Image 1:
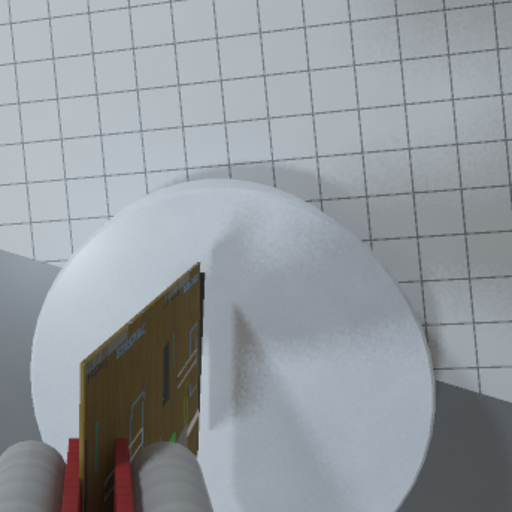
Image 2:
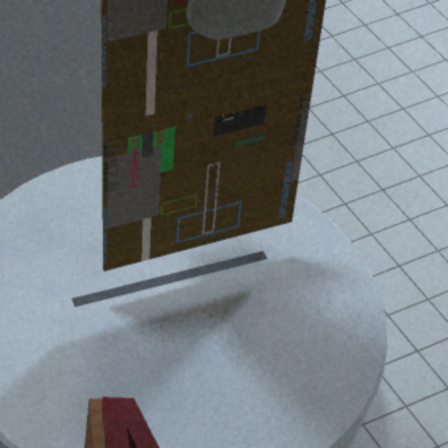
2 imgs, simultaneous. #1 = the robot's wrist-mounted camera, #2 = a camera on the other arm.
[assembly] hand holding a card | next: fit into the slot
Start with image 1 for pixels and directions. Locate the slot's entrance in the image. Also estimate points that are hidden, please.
(196, 365)
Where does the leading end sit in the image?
(197, 357)
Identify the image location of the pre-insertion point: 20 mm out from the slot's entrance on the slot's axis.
(194, 392)
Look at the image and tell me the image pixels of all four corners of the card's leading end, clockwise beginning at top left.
(197, 266), (200, 267), (198, 448), (194, 447)
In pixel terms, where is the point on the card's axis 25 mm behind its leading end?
(176, 390)
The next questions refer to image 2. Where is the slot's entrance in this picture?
(170, 278)
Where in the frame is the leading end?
(198, 246)
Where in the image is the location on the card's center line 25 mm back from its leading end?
(204, 167)
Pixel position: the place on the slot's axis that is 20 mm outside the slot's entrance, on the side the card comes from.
(178, 229)
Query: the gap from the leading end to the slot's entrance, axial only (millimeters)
12
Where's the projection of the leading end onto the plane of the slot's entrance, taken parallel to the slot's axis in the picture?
(193, 274)
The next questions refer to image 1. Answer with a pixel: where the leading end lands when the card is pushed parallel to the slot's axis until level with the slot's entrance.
(198, 344)
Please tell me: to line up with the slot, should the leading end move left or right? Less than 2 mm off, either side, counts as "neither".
neither
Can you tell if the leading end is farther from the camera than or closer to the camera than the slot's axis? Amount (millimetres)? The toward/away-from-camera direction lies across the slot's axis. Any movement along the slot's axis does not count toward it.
6 mm closer
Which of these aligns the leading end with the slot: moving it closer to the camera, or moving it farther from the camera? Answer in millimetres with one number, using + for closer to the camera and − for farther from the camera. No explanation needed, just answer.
-6
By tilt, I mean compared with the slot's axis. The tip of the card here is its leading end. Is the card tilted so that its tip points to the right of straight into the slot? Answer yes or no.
yes
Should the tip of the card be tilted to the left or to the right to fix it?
The tip should be tilted to the left.
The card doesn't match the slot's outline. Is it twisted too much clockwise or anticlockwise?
anticlockwise
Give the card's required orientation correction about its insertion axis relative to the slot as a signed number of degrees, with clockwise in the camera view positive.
2°
